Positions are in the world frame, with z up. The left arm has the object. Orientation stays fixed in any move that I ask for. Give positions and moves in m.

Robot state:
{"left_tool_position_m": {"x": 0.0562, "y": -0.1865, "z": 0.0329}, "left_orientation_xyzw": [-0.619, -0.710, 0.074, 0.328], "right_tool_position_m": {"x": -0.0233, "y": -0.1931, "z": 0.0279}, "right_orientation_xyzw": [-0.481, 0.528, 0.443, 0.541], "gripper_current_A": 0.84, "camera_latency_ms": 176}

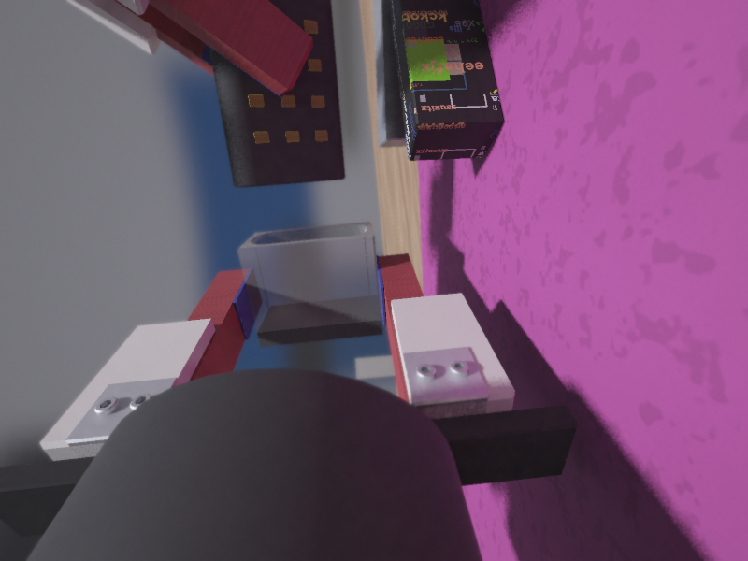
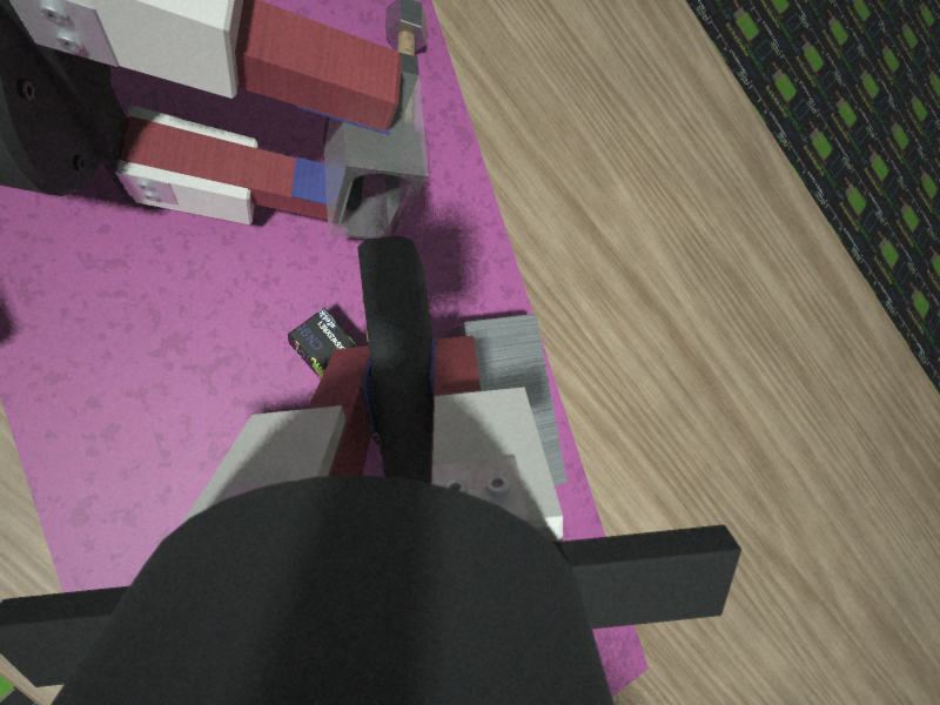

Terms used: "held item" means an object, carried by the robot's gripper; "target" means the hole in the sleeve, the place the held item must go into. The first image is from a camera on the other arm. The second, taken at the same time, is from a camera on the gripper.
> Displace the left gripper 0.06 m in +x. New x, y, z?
{"x": 0.1162, "y": -0.1865, "z": 0.0329}
